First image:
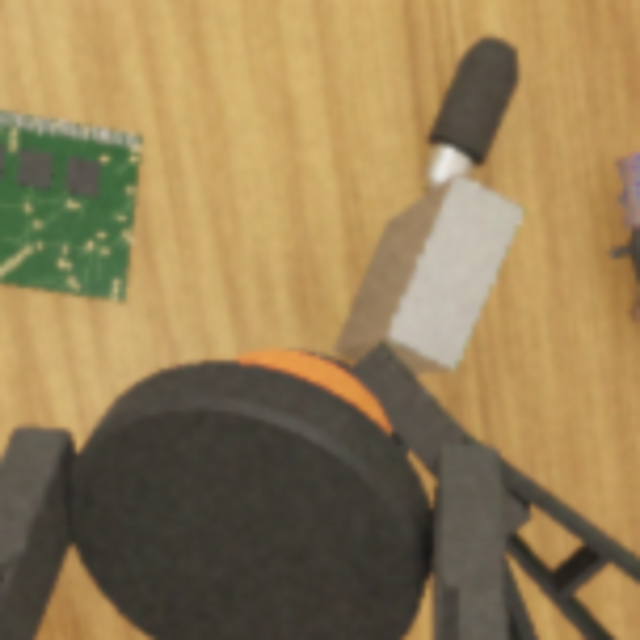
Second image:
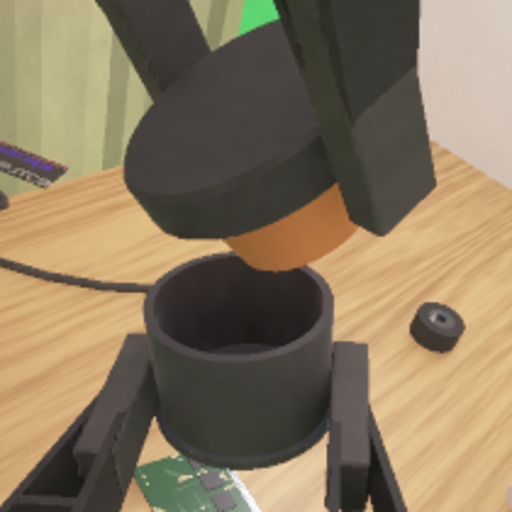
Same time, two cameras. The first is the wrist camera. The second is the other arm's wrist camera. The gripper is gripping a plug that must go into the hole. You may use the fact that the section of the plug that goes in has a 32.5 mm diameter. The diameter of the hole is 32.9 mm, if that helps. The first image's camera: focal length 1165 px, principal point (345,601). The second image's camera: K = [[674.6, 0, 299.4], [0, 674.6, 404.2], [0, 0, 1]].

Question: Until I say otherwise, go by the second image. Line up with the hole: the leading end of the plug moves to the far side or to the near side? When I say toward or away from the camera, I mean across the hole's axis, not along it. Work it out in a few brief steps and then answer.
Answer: The second image: leading end at (304,214), hole at (239,300)
The first image: leading end at (292,440), hole at (277,506)
Let g be the gap along the axis, d the offset away from the second image's camera, and s the offset to the right in the second image
s ≈ 12.7 mm
In the second image it looks 15.1 mm out along the axis: 0.82 g + 0.57 d - 0.03 s = 15.1
In the first image it looks -1.7 mm across the axis (right is positive): -0.96 d + 0.27 s = -1.7
Solving: g = 15.2 mm, d = 5.3 mm
Answer: near side
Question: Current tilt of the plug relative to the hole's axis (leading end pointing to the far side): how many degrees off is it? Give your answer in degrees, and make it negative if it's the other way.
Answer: 8
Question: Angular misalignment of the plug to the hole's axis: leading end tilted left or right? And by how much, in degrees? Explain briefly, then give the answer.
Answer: Leading end at (304,214)
20 mm back along its center line: (252,121)
If it were straight, that would be at (305,101)
The difference has a component of 53.3 px left
At about 6.14 px/mm, that's 53.3 / 6.14 = 8.7 mm
Its rear end leans asin(8.7 / 20) = 26° that way, so its leading end points right
Answer: right, 26 deg
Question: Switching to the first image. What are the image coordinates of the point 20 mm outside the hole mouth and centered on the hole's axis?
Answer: (260,544)
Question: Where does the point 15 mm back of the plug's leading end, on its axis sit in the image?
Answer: (261,510)
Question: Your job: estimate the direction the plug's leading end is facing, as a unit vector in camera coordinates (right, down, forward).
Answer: [0.23, -0.68, 0.69]
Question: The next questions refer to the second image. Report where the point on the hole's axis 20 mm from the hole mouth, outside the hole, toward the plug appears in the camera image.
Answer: (232,205)
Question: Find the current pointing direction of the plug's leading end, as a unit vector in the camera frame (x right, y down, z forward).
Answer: [0.42, 0.54, 0.72]
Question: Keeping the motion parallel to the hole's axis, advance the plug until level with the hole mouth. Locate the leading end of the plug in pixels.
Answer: (303,284)
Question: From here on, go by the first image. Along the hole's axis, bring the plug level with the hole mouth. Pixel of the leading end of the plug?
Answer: (303,419)
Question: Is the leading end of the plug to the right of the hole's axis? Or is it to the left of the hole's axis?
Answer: right
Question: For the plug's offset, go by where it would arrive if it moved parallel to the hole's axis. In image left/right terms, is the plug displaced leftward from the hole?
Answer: No
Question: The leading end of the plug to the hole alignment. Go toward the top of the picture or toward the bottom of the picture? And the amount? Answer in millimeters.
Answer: down, 13.2 mm
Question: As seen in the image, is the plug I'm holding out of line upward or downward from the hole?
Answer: upward
